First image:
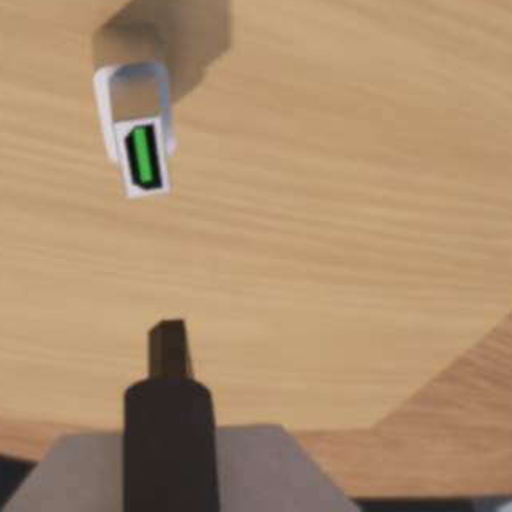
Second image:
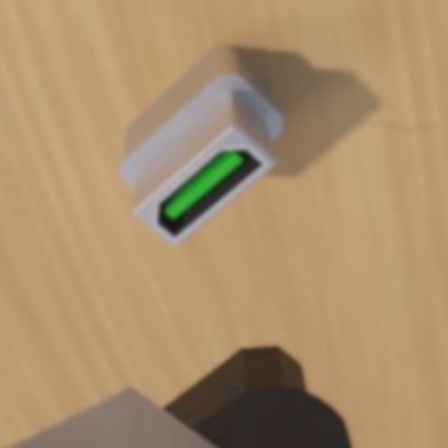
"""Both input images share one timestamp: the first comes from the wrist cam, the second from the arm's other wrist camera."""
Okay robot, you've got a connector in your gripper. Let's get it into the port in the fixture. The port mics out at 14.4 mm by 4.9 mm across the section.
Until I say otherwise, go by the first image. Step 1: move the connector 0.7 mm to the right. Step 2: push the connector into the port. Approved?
No. Swing the connector's tail end 8° to the right and 4° away from the viewer, pivoting on its leading end. Then make that move, and slide it straight in.
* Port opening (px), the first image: (143, 159)
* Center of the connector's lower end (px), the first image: (171, 350)
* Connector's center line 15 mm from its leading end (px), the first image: (175, 462)
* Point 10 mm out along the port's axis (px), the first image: (151, 210)
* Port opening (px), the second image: (203, 190)
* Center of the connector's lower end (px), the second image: (215, 396)
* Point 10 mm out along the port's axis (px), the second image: (207, 240)
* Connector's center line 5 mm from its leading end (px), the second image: (216, 437)
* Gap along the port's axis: 32.6 mm
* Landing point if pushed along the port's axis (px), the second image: (199, 186)
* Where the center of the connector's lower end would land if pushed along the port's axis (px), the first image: (138, 159)
